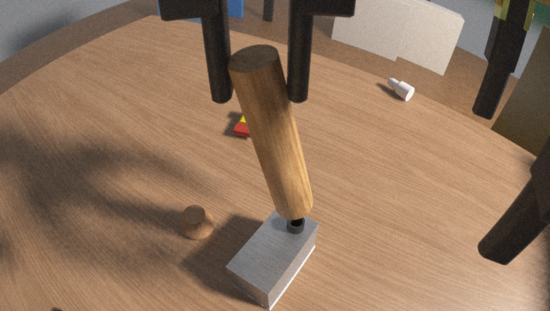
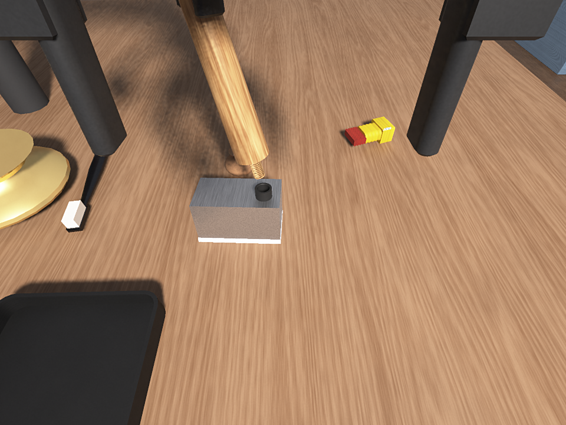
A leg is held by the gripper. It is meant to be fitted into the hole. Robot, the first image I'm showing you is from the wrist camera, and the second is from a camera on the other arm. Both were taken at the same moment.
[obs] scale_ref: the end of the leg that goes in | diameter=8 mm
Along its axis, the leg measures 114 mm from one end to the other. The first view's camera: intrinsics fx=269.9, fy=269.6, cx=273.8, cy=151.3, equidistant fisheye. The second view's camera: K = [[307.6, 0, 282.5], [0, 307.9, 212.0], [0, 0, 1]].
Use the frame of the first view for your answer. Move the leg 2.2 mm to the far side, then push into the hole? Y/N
No. Swing the leg's back end 9.0 deg right and 10.4 deg to the far side, pivoting on its tip. Then make that move, and slide it straight in.
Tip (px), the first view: (297,214)
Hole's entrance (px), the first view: (295,221)
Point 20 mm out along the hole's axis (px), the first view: (297,203)
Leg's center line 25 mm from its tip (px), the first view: (291,195)
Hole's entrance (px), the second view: (263,187)
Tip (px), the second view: (259,176)
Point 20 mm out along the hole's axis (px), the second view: (261,164)
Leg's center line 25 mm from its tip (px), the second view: (248,143)
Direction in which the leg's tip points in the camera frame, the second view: [0.24, 0.75, 0.61]
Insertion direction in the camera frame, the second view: [0.01, 0.73, 0.69]
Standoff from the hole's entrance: 11.5 mm
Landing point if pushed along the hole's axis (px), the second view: (260,189)
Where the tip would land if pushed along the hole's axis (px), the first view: (296,223)
